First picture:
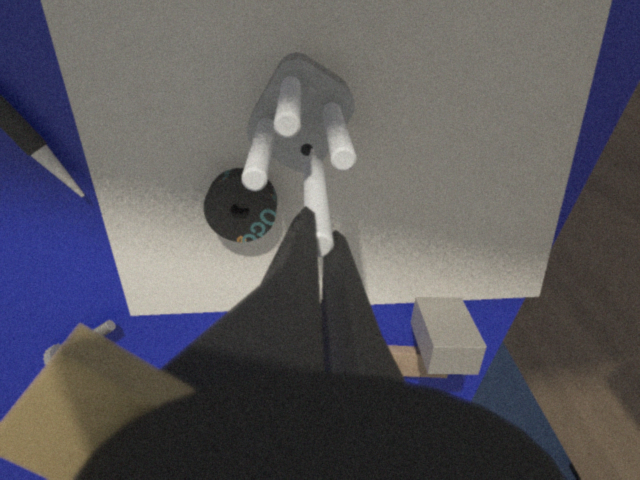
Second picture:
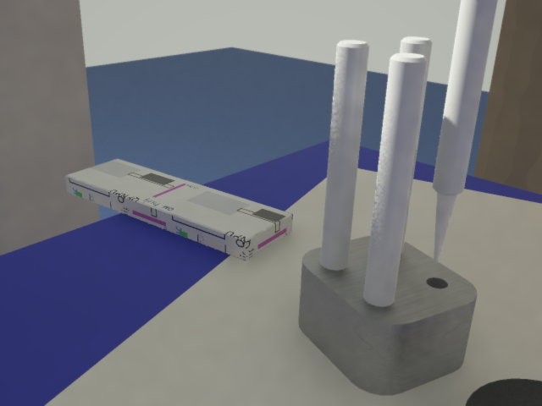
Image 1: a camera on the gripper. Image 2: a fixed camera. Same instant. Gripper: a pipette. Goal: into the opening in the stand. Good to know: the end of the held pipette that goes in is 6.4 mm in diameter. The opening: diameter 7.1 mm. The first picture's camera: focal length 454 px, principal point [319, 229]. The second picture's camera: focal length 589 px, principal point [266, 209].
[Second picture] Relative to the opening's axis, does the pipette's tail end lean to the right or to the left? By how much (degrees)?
0 degrees

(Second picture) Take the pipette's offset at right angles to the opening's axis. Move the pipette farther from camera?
No

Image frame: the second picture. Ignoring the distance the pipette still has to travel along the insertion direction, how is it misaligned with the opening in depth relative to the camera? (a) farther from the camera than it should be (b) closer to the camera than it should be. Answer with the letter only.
a

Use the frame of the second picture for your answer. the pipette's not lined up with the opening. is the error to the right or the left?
to the left

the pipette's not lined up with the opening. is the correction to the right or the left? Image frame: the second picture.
to the right
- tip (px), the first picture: [312, 149]
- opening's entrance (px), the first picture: [306, 149]
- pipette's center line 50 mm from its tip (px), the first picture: [314, 186]
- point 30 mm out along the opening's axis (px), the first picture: [307, 169]
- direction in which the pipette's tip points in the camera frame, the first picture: [-0.04, -0.47, 0.88]
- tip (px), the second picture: [435, 262]
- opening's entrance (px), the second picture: [437, 283]
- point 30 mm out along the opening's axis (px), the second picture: [451, 200]
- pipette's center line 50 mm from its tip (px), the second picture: [459, 116]
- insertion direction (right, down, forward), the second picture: [-0.03, 0.91, 0.41]
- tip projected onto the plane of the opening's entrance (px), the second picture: [432, 277]
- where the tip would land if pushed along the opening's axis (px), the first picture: [311, 146]
